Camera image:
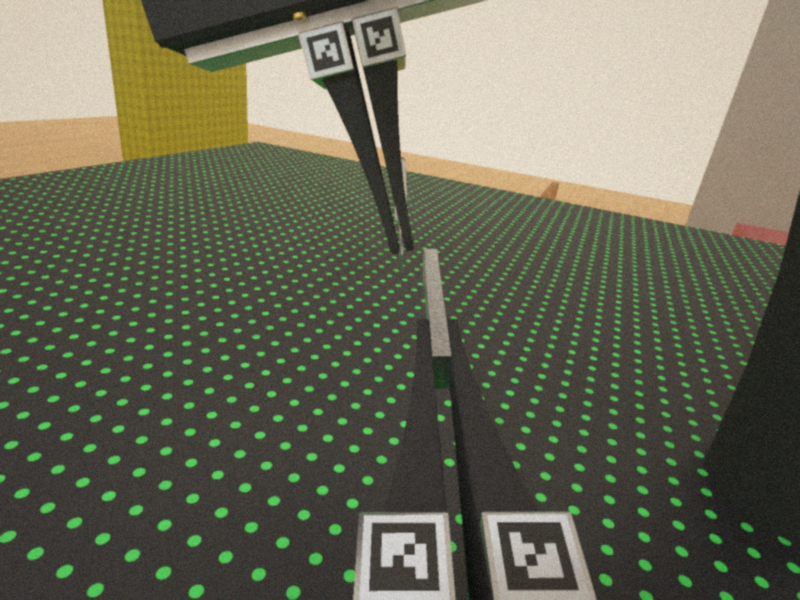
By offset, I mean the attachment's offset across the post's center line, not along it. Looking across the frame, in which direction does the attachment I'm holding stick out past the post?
To the right.
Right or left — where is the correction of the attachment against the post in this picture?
Left
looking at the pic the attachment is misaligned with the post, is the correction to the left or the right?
to the left
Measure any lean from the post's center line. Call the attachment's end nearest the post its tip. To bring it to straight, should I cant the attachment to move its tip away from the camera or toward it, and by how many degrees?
Tip away from the camera, 2°
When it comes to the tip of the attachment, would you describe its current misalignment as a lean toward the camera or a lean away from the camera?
Toward
